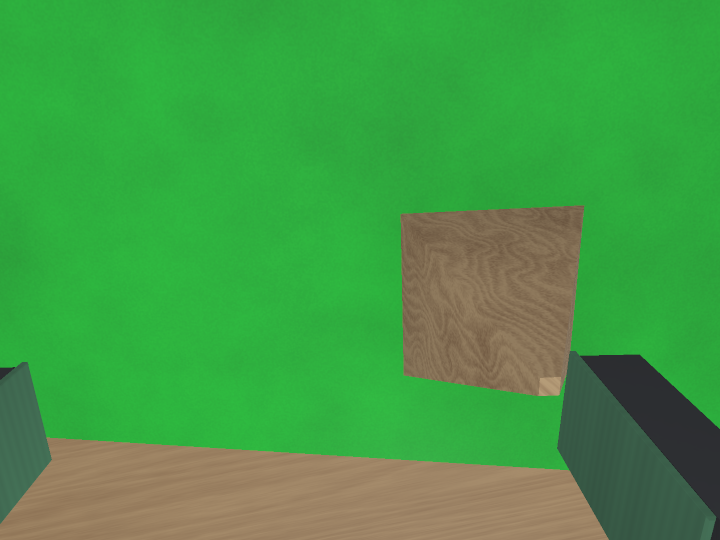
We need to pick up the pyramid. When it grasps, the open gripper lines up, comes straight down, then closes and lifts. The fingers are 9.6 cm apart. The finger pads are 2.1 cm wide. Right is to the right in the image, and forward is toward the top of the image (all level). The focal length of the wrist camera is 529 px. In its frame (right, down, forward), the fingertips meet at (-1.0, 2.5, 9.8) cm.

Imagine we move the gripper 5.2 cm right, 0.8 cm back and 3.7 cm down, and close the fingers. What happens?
It's held firmly, and lifts cleanly.

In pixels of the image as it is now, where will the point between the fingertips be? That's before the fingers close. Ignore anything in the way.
(521, 350)

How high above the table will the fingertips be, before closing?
3.9 cm

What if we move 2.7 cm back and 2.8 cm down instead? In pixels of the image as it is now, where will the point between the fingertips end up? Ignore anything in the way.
(316, 433)

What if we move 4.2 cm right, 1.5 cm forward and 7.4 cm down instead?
(460, 226)

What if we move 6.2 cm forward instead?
(288, 43)

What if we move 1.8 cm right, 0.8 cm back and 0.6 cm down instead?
(395, 422)

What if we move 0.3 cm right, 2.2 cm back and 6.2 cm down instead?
(331, 353)

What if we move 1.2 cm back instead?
(305, 461)

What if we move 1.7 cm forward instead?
(299, 321)
